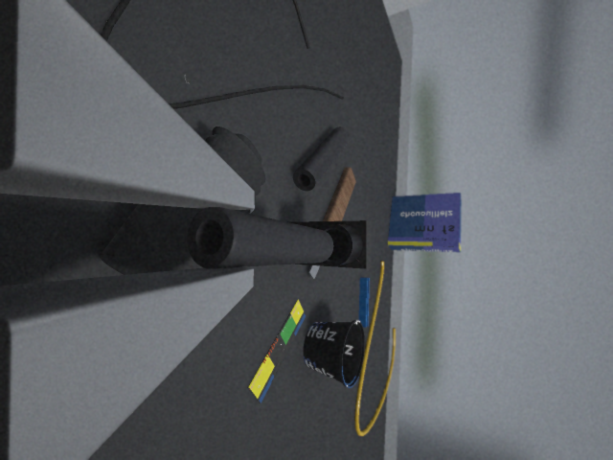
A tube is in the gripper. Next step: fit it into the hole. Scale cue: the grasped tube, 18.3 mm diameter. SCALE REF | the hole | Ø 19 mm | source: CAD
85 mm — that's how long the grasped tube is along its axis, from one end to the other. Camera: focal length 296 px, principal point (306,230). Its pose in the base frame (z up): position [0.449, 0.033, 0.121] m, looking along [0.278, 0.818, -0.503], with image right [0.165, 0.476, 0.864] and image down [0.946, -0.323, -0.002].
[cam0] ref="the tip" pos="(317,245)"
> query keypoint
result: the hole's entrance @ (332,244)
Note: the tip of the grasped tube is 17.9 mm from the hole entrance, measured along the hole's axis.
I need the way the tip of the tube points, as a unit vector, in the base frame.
[0.40, 0.91, -0.11]
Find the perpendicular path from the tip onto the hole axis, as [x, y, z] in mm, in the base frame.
[-0.1, 0.0, 0.7]
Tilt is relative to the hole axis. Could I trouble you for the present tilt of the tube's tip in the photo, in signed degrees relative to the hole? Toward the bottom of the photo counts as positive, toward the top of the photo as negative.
+3°
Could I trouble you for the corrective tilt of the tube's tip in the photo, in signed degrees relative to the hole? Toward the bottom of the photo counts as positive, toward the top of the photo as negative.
-3°
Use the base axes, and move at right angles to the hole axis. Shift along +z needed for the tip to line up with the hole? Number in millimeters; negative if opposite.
0.7
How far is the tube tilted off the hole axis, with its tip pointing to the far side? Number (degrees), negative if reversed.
7
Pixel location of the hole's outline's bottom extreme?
(333,260)
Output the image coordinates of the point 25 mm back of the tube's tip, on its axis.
(298,244)
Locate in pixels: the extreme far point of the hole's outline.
(318,245)
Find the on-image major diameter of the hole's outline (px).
31
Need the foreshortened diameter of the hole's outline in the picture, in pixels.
28
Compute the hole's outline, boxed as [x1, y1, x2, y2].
[318, 229, 347, 260]
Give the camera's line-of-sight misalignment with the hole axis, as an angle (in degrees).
25
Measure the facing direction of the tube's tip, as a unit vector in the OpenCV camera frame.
[0.40, 0.08, 0.91]
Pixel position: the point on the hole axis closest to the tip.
(318,245)
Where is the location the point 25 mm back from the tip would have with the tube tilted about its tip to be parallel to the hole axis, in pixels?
(293,247)
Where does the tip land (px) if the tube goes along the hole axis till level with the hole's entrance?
(331,245)
